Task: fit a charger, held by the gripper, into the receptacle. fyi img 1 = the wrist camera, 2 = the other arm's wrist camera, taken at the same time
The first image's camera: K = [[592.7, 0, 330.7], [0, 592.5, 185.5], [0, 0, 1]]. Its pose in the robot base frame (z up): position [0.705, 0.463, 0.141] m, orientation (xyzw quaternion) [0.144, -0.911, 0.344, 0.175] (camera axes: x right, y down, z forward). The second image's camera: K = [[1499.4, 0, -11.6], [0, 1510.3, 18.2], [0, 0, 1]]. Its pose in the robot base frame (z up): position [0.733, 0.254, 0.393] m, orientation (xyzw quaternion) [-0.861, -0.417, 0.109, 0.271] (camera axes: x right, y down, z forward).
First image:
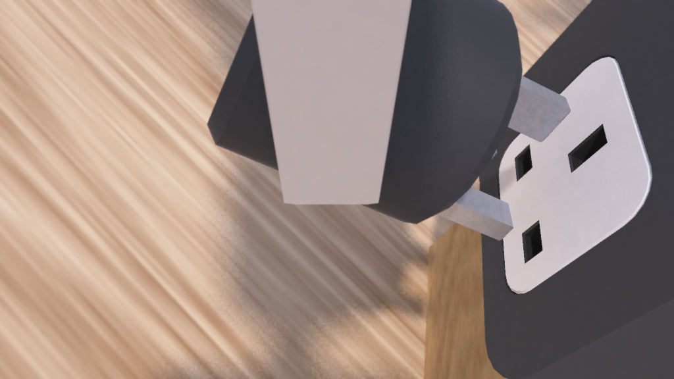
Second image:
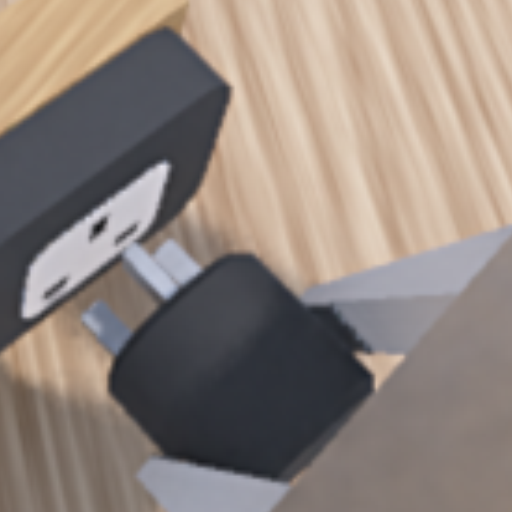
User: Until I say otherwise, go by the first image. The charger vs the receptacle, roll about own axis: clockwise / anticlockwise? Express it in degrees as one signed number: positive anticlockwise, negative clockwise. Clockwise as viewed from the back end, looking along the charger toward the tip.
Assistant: 7
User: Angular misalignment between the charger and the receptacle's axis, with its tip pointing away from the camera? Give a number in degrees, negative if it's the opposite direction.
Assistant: 1
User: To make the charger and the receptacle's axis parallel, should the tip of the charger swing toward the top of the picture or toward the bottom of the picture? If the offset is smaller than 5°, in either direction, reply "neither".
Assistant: neither
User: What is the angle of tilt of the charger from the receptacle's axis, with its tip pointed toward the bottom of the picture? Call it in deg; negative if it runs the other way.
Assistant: -1
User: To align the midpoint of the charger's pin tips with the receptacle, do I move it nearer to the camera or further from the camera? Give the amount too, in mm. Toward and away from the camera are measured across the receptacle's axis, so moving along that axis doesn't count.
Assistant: further, 2 mm
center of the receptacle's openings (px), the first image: x=559, y=172
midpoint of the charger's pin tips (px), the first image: x=528, y=150
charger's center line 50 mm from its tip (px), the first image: x=284, y=35
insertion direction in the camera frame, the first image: [0.90, 0.38, 0.22]
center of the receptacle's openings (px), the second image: x=95, y=242
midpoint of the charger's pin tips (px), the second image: x=126, y=264
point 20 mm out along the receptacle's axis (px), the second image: x=154, y=307
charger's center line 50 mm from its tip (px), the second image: x=286, y=435
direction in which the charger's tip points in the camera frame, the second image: [-0.64, -0.65, 0.41]
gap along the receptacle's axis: 9 mm
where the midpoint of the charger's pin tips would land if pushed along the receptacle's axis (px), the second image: x=99, y=235
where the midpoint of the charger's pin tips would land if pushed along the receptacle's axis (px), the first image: x=568, y=169
